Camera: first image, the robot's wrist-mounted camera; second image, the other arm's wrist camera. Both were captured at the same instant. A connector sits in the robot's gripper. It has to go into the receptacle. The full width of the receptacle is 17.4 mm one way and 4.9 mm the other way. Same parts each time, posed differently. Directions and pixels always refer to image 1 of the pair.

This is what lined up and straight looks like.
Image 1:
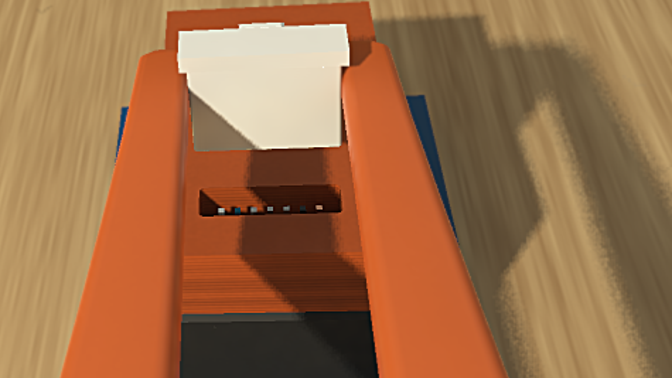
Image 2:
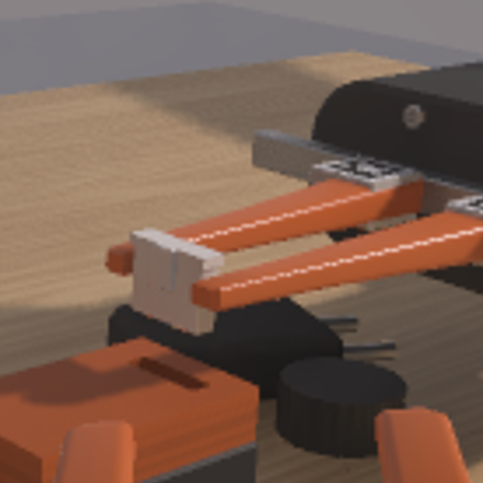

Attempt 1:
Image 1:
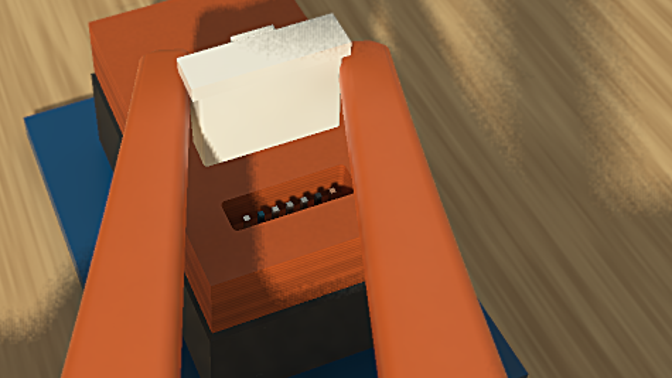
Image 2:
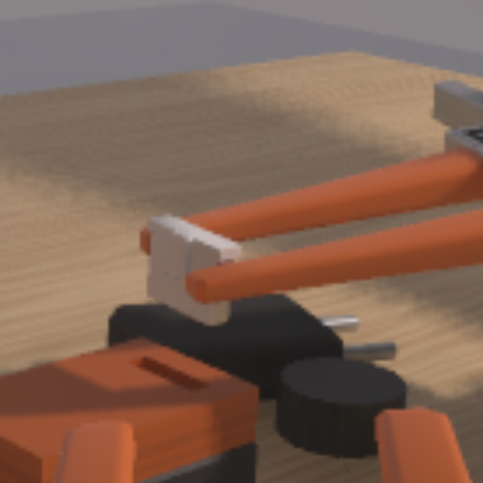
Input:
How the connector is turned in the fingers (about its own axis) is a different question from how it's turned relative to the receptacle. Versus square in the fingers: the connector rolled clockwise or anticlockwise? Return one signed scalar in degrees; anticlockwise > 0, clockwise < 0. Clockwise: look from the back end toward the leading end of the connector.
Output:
20
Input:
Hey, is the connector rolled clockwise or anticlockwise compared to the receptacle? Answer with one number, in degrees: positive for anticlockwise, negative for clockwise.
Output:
-2
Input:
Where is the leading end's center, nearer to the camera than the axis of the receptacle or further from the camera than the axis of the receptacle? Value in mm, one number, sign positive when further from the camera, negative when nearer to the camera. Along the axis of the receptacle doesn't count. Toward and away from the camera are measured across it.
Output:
-1.4
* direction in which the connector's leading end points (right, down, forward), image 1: [0.10, 0.72, 0.69]
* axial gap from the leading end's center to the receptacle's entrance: 13.3 mm
